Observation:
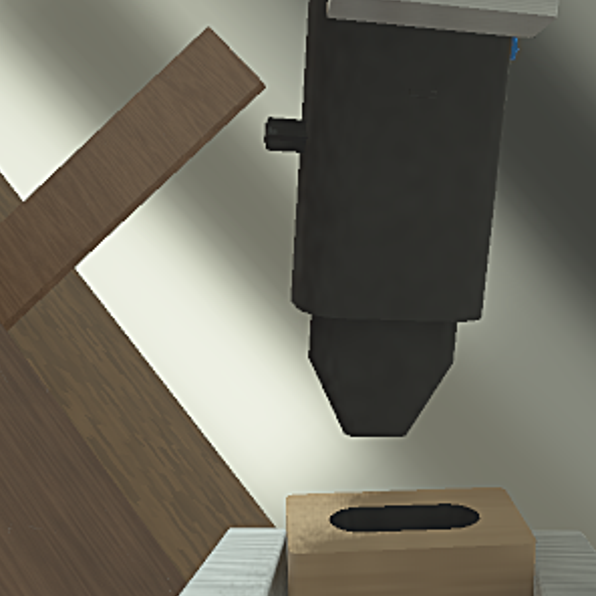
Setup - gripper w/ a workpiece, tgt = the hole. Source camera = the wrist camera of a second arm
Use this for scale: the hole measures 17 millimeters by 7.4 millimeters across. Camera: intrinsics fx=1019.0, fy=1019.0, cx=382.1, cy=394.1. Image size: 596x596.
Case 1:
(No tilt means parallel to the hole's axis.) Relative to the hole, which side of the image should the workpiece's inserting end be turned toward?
Right
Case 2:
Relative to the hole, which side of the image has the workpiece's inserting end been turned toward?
Left
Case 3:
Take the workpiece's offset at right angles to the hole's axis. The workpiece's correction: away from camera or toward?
Away from the camera.
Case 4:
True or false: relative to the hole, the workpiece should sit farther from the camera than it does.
True
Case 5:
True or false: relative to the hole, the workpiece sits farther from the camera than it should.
False
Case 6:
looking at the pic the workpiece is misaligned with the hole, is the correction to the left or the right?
to the right
